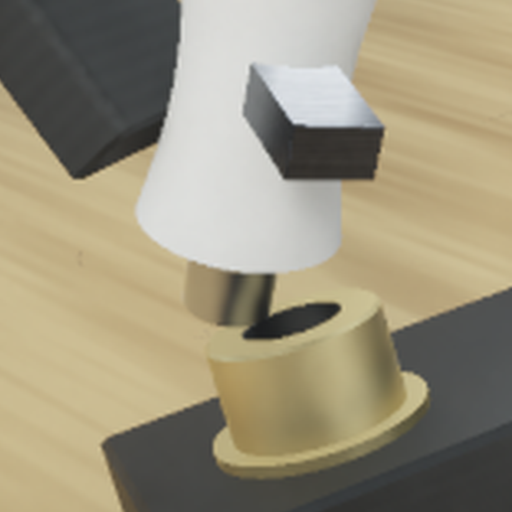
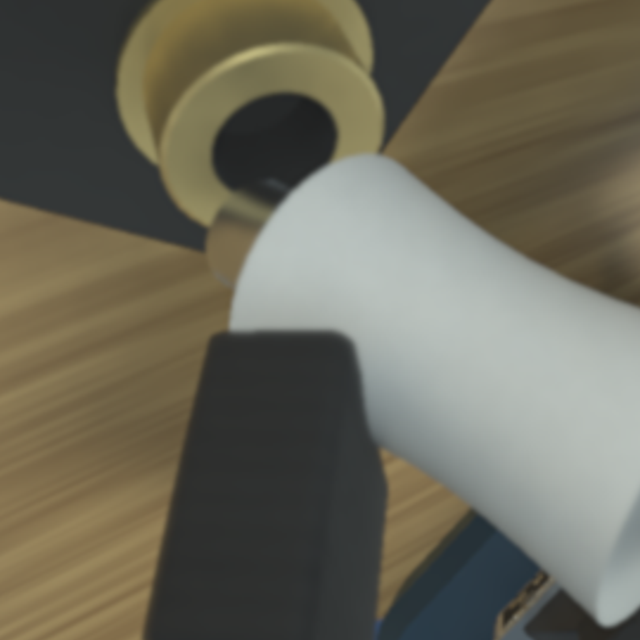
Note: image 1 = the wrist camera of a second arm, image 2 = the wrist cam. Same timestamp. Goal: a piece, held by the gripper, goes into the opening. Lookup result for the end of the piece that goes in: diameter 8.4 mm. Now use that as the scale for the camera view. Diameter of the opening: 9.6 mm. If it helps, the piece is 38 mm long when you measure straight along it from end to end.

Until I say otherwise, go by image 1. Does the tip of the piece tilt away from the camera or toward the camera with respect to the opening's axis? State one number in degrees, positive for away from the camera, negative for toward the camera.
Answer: 19
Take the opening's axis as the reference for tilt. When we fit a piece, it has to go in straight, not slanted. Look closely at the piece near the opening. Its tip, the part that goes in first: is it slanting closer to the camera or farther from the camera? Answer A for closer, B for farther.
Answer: B
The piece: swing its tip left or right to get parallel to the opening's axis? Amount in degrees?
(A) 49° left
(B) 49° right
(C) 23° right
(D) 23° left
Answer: C
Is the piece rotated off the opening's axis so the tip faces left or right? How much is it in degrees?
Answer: Left, 23°
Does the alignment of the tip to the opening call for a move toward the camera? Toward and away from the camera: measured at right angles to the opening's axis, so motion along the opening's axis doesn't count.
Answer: No
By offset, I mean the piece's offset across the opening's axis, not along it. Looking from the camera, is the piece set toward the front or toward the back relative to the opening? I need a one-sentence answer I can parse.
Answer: It is set toward the front.
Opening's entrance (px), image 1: (291, 321)
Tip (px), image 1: (226, 304)
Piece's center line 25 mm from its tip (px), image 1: (267, 58)
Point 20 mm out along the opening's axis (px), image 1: (231, 120)
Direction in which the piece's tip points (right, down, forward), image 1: [-0.20, 0.88, 0.43]
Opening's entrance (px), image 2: (275, 147)
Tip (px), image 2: (247, 230)
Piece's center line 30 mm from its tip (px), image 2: (580, 426)
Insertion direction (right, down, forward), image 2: [-0.41, -0.70, 0.59]
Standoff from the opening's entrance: 3.5 mm
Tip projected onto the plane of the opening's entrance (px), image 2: (237, 201)
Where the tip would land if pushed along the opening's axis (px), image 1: (237, 339)
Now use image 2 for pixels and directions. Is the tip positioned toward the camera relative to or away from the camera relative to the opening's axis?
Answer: Away
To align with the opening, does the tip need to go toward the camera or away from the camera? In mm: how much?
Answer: Toward, 3.5 mm
